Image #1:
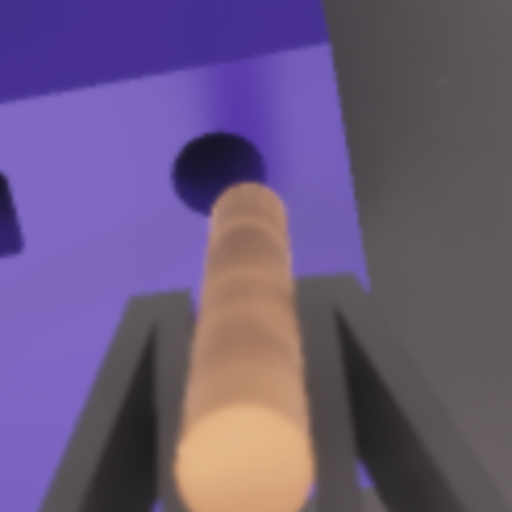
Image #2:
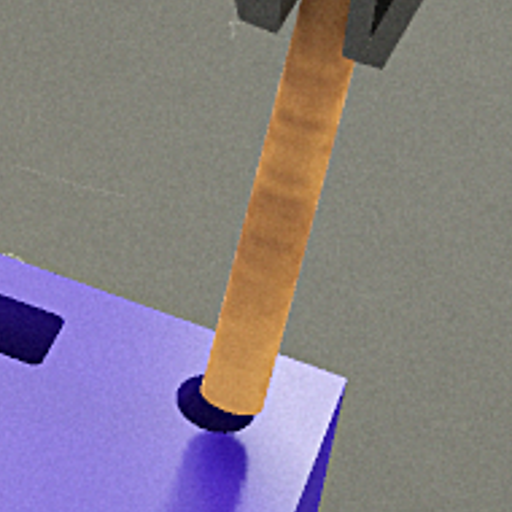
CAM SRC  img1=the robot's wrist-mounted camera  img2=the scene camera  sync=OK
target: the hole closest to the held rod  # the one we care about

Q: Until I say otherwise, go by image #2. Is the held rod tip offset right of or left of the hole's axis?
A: right
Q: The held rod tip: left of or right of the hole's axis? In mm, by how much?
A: right, 1.3 mm
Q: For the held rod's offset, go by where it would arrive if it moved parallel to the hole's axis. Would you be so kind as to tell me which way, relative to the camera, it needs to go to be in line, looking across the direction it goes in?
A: Away from the camera
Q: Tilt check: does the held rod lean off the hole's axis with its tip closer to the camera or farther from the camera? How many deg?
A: closer, 18.6°
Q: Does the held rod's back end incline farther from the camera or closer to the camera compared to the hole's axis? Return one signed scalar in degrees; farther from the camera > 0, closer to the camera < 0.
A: 18.6
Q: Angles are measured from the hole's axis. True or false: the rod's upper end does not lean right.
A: false
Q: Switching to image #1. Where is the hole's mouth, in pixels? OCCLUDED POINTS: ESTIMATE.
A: x=218, y=175
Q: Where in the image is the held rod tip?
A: x=248, y=220
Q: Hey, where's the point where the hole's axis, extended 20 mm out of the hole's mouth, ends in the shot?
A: x=228, y=313
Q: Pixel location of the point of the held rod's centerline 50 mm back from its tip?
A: x=246, y=384
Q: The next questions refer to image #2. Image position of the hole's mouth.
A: x=215, y=403
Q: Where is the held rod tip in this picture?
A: x=231, y=398
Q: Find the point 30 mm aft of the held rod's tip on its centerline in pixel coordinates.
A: x=316, y=74
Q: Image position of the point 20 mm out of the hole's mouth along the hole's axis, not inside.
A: x=247, y=228
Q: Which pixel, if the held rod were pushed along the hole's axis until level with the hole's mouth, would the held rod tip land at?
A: x=226, y=427
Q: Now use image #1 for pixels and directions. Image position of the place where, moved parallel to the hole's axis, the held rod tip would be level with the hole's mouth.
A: x=246, y=198
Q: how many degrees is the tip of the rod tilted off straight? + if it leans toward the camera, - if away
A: -18.9°
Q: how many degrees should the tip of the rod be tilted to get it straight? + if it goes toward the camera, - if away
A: +18.9°
